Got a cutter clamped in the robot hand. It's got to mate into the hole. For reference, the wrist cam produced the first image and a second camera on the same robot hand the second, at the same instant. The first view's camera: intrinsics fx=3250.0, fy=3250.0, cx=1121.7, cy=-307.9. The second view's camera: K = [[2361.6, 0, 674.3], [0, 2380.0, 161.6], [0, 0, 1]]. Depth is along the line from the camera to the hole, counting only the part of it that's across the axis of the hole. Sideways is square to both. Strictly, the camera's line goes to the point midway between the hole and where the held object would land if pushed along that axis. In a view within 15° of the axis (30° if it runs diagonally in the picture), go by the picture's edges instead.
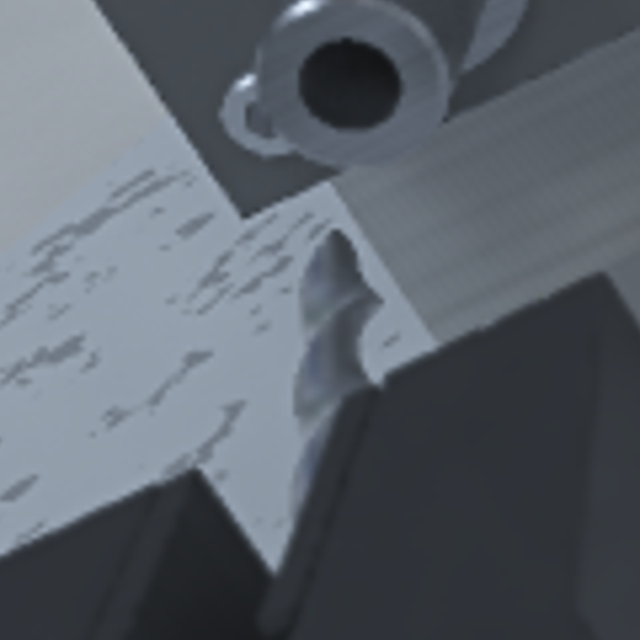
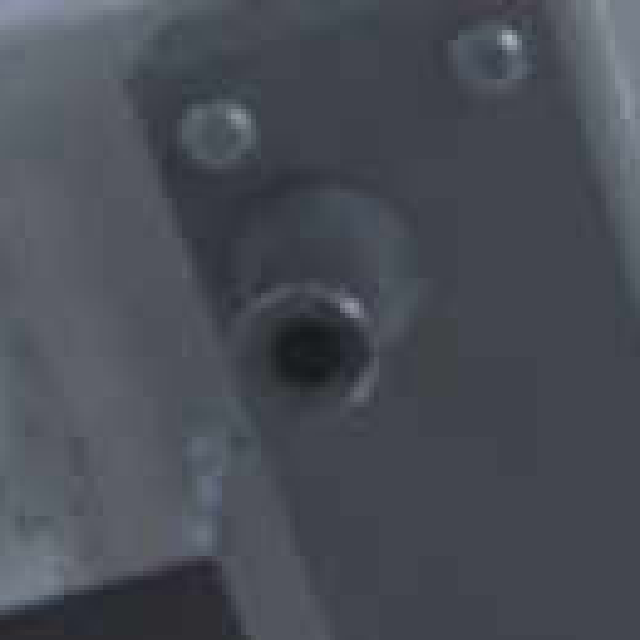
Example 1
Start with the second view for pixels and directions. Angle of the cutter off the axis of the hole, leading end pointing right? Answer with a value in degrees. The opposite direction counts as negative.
-6.2
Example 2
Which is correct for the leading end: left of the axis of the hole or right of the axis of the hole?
Left
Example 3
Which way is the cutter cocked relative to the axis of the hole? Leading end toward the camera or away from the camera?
Toward
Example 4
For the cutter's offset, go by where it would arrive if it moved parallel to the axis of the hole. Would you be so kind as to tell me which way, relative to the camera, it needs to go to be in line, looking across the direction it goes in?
Toward the camera
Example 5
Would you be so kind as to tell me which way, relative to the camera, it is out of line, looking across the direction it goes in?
Away from the camera
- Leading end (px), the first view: (341, 266)
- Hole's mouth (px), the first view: (350, 85)
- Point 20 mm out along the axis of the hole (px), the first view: (260, 286)
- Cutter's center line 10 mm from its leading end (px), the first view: (340, 359)
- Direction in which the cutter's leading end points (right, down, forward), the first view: [-0.22, -0.24, 0.94]
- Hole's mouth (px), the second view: (305, 354)
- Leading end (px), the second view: (220, 442)
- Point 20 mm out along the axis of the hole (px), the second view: (264, 490)
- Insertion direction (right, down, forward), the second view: [-0.03, -0.33, 0.94]
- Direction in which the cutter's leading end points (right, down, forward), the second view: [-0.07, -0.52, 0.85]
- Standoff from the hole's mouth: 0.0116 m
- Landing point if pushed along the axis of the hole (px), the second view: (246, 366)
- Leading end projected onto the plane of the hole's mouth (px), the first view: (387, 152)
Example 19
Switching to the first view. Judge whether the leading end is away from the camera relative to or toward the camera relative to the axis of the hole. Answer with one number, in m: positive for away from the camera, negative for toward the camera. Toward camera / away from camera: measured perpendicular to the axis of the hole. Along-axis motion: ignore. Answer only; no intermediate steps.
0.0027
